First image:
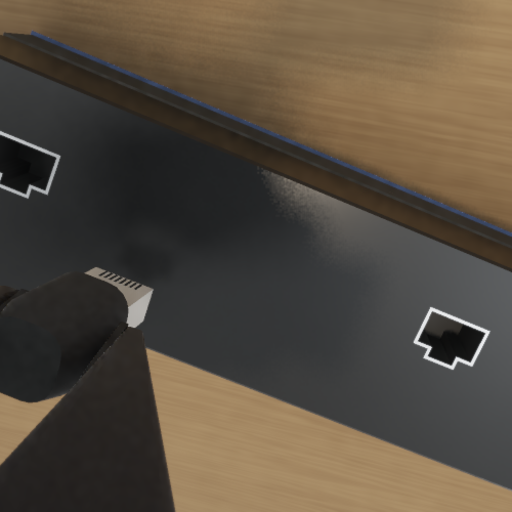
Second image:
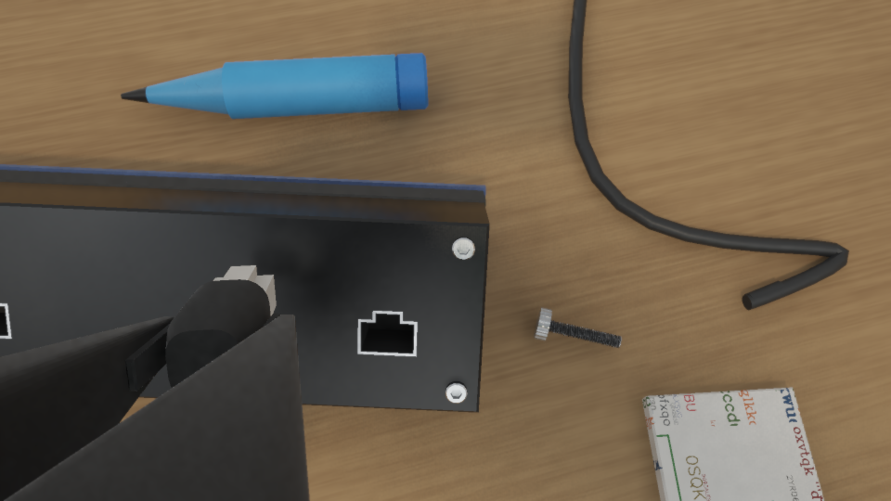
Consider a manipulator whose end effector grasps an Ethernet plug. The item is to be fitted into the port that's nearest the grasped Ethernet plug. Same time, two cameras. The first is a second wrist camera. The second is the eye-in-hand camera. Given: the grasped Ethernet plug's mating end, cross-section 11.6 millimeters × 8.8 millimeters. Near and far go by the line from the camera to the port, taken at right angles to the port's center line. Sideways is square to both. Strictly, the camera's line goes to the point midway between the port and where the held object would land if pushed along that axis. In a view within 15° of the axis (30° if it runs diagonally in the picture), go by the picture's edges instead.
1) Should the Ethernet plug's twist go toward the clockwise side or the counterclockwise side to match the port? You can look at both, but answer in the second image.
clockwise
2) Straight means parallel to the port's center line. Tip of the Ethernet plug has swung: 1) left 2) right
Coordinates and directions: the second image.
1
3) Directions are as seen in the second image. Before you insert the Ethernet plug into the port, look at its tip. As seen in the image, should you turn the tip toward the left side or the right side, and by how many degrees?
The right side, 7 degrees
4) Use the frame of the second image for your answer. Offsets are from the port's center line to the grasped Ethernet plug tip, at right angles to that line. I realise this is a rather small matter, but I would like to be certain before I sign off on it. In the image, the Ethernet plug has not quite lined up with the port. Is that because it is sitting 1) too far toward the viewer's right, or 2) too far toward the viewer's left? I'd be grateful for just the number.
2
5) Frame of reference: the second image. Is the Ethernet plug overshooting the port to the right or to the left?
left
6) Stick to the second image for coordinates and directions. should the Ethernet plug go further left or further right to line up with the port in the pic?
further right
